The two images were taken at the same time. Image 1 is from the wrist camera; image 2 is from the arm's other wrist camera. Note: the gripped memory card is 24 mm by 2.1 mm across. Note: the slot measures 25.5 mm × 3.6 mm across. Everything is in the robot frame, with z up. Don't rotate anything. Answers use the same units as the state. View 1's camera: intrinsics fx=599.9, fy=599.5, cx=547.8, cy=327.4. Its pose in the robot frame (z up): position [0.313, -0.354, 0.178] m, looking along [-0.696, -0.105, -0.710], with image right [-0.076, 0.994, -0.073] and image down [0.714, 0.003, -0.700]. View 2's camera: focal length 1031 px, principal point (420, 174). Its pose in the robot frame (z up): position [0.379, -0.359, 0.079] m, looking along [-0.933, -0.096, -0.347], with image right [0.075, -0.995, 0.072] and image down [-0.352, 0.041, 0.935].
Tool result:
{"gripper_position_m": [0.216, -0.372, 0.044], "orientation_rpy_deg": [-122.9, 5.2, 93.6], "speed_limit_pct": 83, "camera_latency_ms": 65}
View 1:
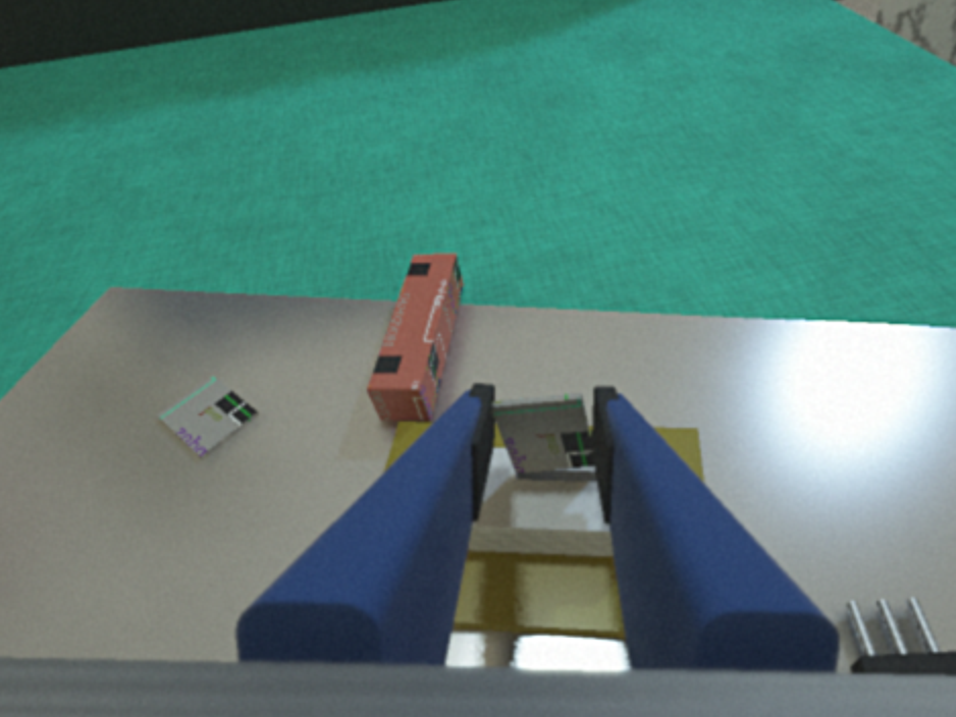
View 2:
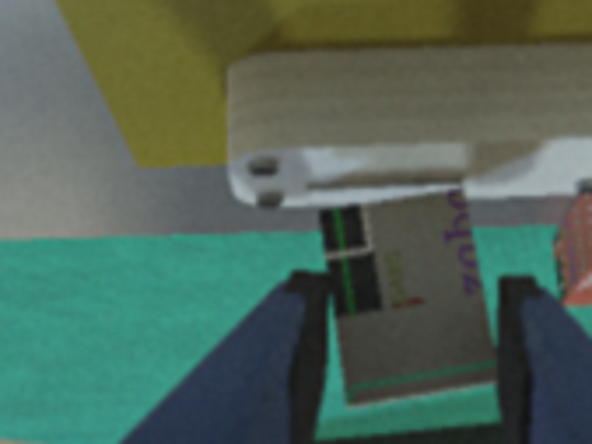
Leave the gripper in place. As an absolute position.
[0.216, -0.372, 0.044]
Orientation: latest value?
[-122.9, 5.2, 93.6]
